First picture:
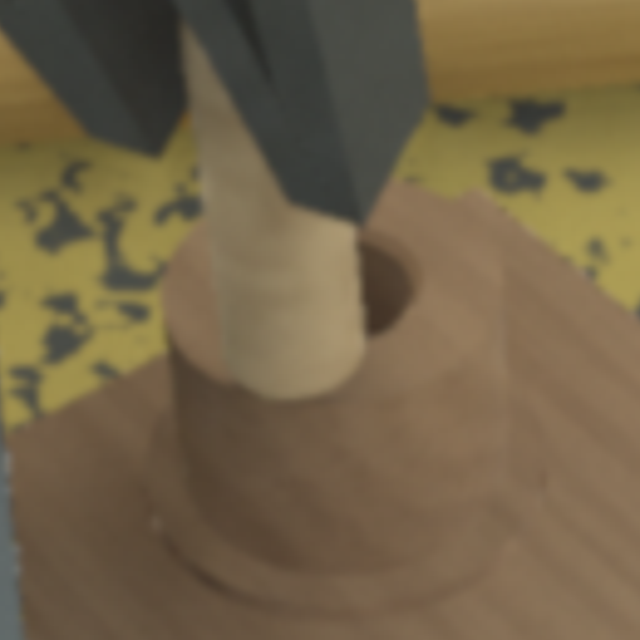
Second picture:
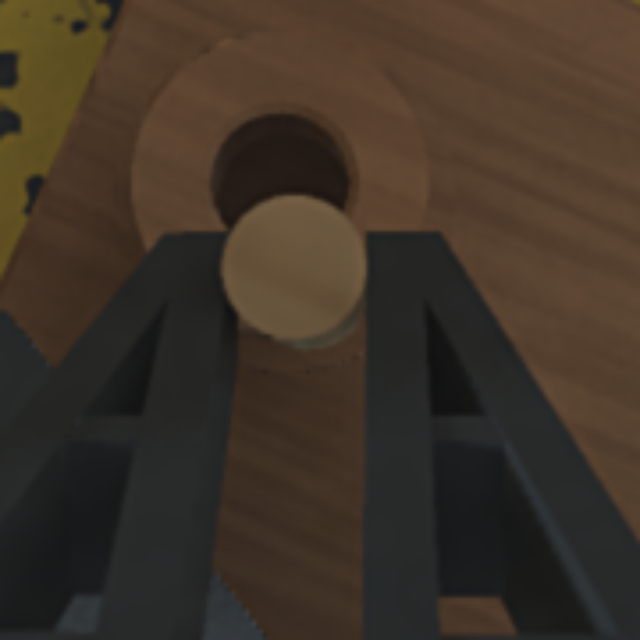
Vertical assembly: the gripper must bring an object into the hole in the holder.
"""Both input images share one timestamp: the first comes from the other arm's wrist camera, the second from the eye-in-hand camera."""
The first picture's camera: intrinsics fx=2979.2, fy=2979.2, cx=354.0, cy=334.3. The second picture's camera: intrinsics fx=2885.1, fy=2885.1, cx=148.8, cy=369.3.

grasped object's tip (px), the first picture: (294, 348)
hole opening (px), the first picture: (331, 284)
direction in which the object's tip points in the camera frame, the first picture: [0.07, 0.72, 0.70]
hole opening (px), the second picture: (279, 181)
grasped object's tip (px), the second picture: (309, 290)
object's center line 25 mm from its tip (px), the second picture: (296, 271)
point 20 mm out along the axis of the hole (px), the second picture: (267, 142)
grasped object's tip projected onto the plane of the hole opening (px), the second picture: (309, 292)
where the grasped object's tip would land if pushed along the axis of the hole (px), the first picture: (296, 374)

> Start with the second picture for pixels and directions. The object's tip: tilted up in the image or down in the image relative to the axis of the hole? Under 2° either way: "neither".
neither

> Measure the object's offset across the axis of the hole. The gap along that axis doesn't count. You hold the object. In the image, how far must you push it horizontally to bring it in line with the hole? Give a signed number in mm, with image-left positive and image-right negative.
+2 mm

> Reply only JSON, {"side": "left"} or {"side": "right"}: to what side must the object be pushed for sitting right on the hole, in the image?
{"side": "left"}

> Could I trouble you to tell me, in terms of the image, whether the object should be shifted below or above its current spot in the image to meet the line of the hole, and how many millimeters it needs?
Above, 6 mm

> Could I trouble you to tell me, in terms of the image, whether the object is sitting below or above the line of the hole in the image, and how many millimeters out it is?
Below, 6 mm
